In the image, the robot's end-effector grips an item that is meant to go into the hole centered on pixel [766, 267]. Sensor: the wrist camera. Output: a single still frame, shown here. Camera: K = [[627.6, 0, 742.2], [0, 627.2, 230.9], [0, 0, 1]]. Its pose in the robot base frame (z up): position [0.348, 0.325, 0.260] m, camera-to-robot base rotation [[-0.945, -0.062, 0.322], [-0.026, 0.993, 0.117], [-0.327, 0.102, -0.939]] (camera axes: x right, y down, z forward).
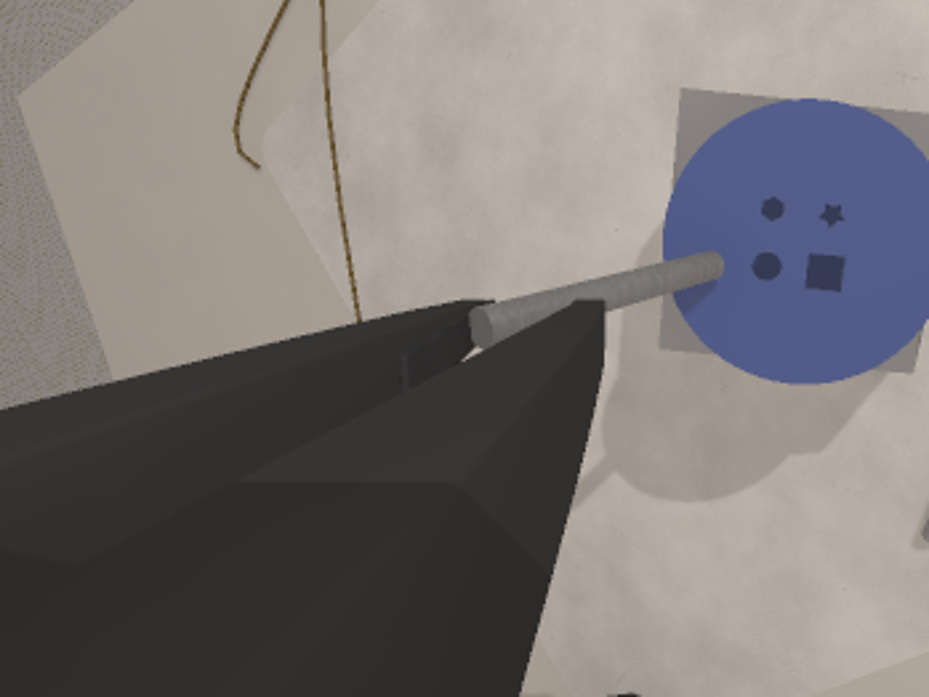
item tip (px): (712, 264)
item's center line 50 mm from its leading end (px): (571, 303)
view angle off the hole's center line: 11.7 degrees
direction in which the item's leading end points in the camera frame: [0.57, -0.12, 0.82]
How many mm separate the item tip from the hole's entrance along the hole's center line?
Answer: Can't tell exactly when looking along the axis: roughly 0 to 12 mm. A side view would help.
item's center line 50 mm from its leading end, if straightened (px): (700, 313)
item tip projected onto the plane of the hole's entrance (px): (713, 262)
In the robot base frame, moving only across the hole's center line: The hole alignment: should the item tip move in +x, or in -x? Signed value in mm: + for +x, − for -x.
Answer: -14.4
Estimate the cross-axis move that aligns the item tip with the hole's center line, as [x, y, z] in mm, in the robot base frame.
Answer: [-14.4, 1.0, -5.0]
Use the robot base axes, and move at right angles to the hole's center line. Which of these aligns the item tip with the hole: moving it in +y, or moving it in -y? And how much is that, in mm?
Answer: +y, 1.0 mm
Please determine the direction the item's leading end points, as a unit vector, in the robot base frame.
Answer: [-0.26, -0.04, -0.96]
